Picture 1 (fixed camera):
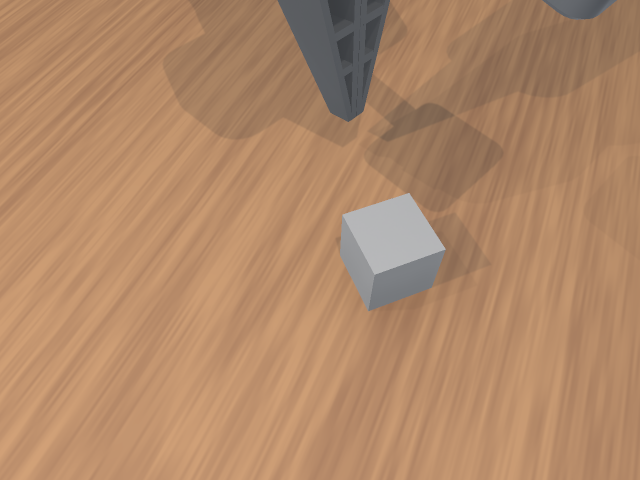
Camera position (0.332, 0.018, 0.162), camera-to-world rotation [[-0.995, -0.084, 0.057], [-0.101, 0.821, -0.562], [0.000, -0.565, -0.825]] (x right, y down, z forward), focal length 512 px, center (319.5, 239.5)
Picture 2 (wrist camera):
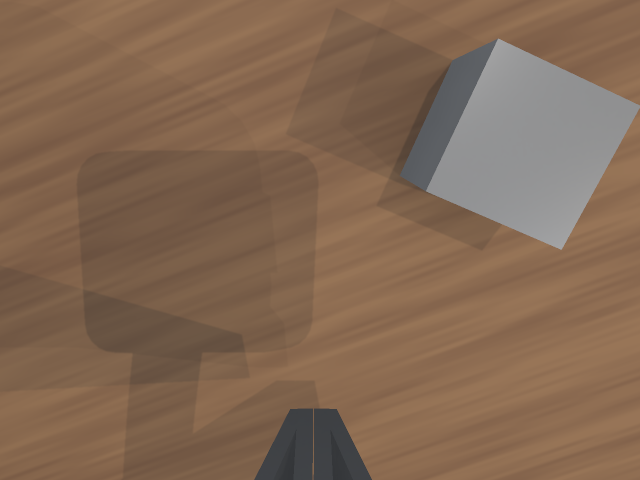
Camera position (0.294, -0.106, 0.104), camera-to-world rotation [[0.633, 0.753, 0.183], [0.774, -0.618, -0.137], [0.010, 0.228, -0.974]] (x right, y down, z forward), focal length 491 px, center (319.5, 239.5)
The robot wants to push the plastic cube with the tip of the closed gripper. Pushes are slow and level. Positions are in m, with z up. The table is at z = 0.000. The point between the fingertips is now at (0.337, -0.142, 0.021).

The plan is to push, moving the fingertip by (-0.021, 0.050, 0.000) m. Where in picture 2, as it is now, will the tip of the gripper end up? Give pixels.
(464, 181)

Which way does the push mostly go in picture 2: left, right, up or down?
up

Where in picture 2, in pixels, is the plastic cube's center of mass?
(502, 146)

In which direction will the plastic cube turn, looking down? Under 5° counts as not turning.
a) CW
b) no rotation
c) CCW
a
